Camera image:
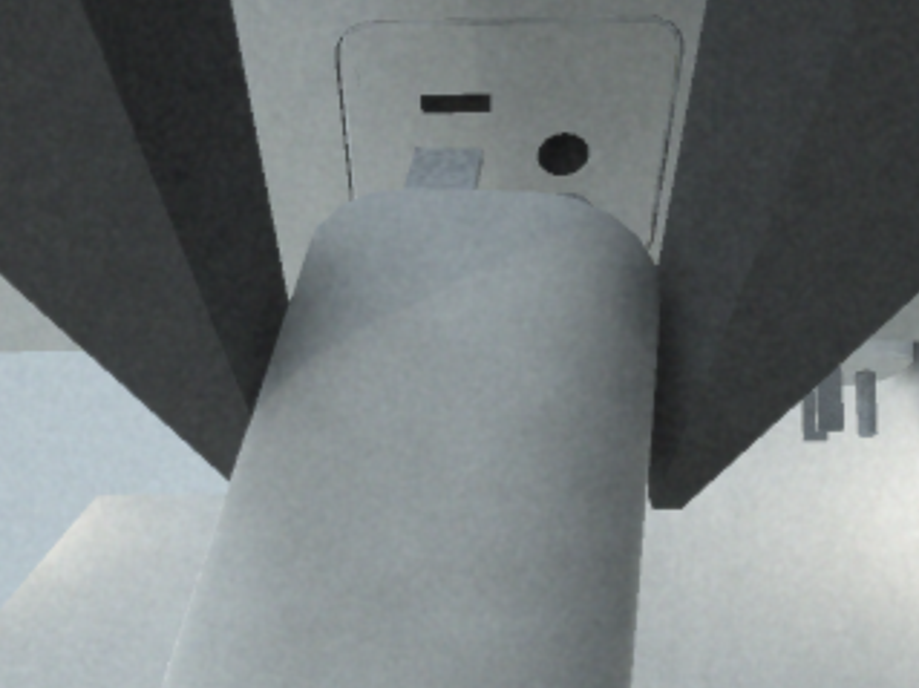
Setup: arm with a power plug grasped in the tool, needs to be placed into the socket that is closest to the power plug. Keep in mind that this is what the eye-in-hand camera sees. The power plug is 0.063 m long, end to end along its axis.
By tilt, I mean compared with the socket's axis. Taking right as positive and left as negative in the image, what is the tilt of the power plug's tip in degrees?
9.0°

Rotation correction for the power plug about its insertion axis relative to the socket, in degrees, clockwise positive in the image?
+4.7

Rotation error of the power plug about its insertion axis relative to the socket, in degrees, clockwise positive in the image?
-4.7

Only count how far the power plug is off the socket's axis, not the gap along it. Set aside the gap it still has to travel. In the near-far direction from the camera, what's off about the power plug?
It's too near the camera.
